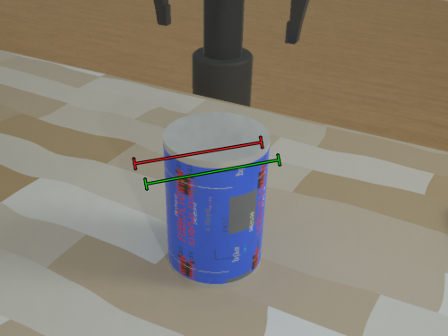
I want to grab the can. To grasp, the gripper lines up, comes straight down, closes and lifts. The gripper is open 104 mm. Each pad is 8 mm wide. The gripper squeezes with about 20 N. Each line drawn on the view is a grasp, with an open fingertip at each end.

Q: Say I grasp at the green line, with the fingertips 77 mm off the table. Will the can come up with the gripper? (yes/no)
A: yes
